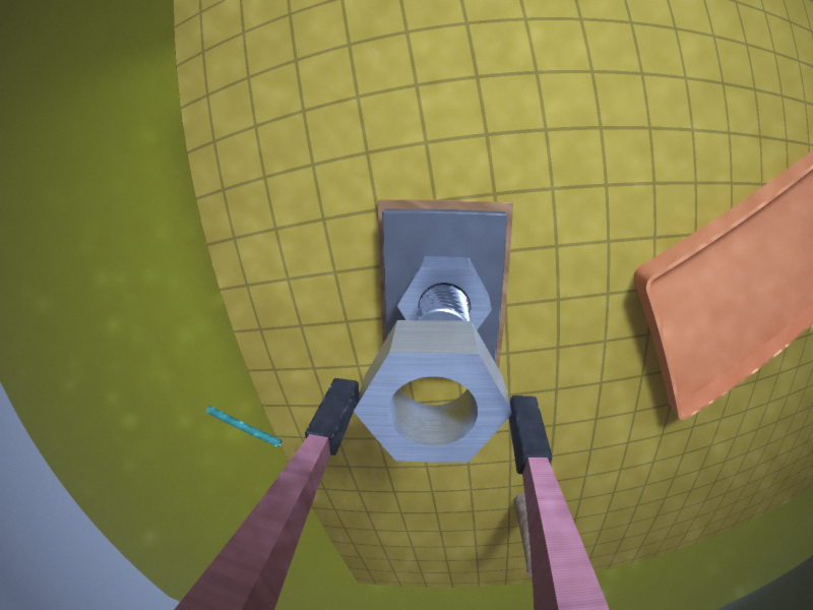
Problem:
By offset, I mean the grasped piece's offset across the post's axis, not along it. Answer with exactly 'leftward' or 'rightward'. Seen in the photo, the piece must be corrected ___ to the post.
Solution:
rightward
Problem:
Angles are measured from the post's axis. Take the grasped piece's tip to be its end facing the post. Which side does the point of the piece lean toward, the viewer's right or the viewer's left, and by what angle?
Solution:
The viewer's left, 3.1°
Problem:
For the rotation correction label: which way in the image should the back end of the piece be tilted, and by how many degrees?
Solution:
Left, 3.1°
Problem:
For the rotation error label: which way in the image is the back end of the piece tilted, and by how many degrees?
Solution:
Right, 3.1°
